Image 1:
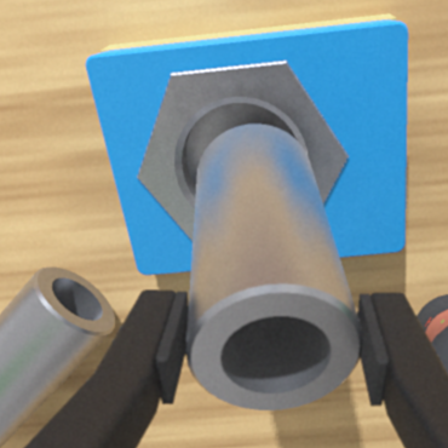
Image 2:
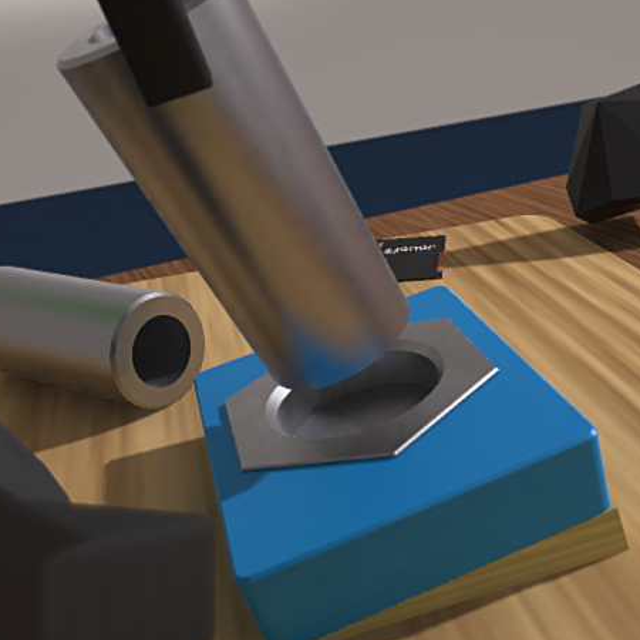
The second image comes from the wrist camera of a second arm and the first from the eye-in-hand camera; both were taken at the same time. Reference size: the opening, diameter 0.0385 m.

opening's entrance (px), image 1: [241, 167]
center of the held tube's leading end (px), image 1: [254, 179]
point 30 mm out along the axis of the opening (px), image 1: [235, 197]
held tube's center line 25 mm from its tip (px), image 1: [260, 225]
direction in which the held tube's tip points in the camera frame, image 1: [-0.09, -0.63, 0.77]
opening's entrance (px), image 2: [354, 385]
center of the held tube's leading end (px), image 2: [339, 337]
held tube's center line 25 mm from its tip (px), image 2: [281, 241]
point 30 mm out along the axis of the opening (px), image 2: [313, 265]
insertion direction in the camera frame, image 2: [0.22, 0.83, 0.52]
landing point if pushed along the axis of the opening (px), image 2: [358, 393]
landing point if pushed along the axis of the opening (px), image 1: [256, 166]
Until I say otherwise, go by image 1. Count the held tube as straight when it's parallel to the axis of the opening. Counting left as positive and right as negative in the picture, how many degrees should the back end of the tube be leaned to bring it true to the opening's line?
7.1°
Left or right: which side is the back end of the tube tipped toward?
Right
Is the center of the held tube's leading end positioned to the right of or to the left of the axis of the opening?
right
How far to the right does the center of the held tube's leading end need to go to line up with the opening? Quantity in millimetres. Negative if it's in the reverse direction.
-4.6
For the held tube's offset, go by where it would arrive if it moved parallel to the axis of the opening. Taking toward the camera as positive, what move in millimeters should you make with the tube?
-1.2 mm
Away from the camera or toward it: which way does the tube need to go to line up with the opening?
away
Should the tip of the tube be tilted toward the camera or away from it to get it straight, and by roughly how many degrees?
Away from the camera, 9.7°
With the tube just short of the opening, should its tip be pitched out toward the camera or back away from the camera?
Back away from the camera
